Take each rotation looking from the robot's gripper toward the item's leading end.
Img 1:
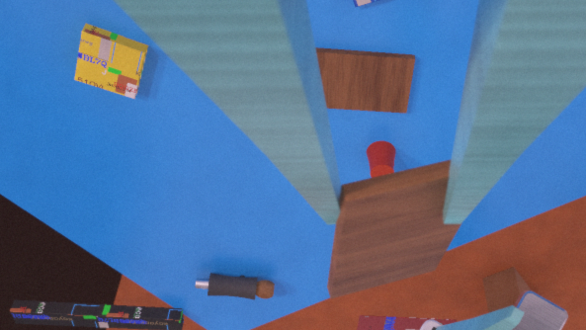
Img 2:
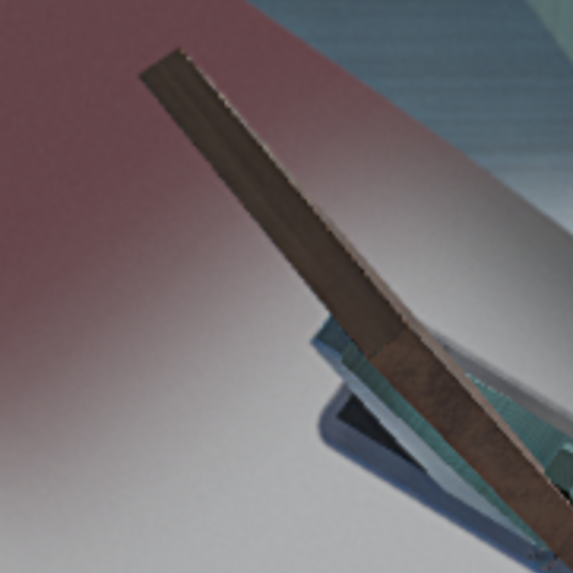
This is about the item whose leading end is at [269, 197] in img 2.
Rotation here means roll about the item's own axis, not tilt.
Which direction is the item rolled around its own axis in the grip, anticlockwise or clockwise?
anticlockwise

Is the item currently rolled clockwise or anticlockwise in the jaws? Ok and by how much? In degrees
18 degrees anticlockwise
